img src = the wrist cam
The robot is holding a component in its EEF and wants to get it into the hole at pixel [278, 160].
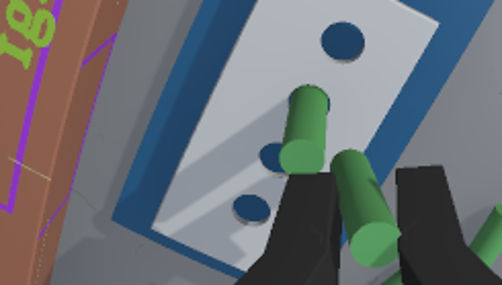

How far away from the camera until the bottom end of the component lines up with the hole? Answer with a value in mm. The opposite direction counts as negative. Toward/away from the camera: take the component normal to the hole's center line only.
6.5

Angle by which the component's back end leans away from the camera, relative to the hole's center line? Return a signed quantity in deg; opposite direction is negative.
-9

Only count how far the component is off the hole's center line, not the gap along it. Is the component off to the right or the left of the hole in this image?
The right

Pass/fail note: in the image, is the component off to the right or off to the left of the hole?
Off to the right
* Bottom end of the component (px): (349, 167)
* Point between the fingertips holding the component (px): (368, 191)
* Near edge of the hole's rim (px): (279, 142)
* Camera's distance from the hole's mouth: 13.4 cm
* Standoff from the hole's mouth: 11.5 mm
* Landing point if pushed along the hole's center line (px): (348, 141)
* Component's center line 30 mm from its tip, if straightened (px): (352, 262)
